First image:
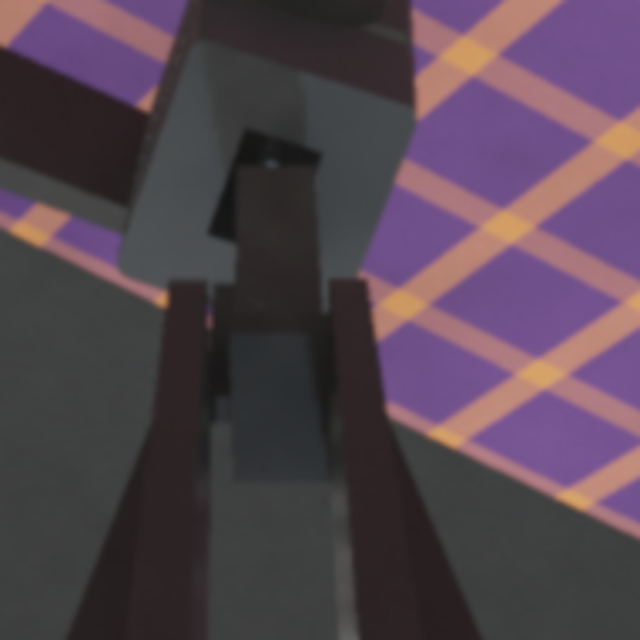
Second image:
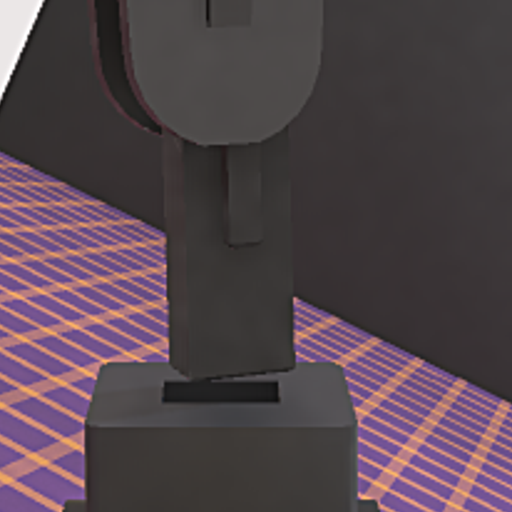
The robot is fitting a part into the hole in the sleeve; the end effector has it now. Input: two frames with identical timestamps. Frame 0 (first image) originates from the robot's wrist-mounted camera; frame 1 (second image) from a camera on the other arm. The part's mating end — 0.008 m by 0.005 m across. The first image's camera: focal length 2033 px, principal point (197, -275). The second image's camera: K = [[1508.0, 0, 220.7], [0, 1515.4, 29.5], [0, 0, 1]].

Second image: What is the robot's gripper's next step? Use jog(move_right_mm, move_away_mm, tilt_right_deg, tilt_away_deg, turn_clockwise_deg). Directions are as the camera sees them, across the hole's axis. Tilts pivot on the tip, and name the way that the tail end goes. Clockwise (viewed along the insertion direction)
jog(-0.8, -1.1, 2, -3, 19)
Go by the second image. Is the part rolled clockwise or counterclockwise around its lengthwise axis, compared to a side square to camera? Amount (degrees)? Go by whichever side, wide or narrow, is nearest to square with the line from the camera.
counterclockwise, 19°
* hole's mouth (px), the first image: (264, 194)
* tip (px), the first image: (276, 219)
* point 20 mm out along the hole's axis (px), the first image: (246, 372)
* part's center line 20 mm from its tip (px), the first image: (280, 399)
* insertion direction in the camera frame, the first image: [0.08, -0.28, 0.96]
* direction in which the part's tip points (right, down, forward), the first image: [0.03, -0.27, 0.96]
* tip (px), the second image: (231, 370)
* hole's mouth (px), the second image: (221, 391)
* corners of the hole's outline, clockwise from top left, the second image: (164, 380), (278, 380), (281, 403), (161, 403)
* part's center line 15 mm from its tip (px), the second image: (225, 163)
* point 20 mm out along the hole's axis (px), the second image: (221, 114)
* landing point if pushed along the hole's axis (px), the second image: (231, 387)
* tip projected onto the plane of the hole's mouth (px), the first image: (277, 209)
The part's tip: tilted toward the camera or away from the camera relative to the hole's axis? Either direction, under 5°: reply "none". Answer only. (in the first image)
none
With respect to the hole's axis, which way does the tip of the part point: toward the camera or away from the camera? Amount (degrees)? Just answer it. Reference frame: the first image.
away, 1°
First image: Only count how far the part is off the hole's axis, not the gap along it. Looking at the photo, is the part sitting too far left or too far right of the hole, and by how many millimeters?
Too far right, 0.9 mm
